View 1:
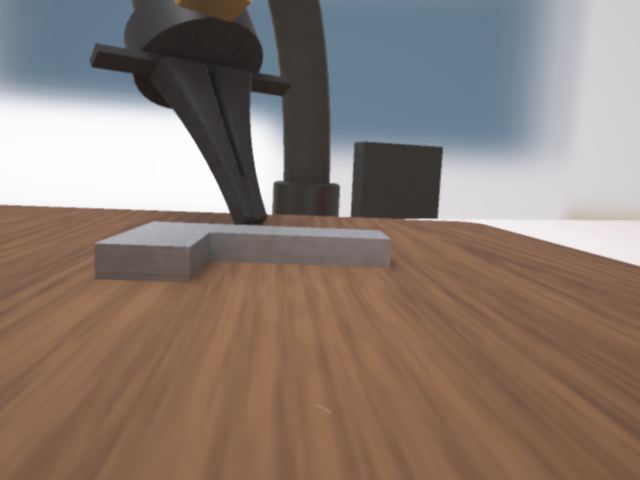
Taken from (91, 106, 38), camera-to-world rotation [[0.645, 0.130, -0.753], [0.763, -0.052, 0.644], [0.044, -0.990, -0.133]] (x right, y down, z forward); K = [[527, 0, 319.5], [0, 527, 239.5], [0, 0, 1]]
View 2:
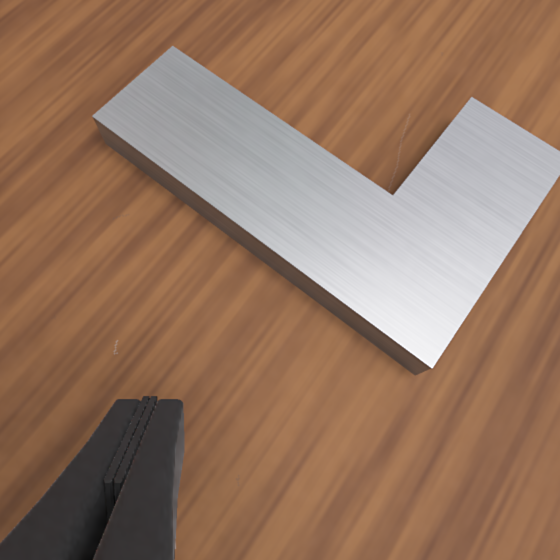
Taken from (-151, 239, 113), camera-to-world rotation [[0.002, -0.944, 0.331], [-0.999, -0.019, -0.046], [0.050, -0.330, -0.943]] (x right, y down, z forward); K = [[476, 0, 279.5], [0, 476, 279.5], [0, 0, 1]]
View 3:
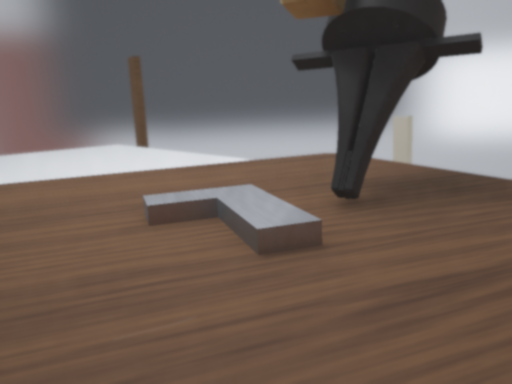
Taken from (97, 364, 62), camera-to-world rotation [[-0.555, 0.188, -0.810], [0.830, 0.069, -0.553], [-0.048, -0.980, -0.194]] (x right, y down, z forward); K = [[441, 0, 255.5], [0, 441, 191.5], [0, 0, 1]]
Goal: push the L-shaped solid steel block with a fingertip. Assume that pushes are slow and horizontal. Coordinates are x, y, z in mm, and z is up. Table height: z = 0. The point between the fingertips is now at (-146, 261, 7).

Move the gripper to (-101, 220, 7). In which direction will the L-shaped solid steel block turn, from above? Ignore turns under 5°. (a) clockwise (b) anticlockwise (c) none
b

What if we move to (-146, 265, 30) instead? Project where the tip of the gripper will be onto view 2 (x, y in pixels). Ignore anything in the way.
(100, 416)

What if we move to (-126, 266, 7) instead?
(138, 327)

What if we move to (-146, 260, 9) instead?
(155, 422)
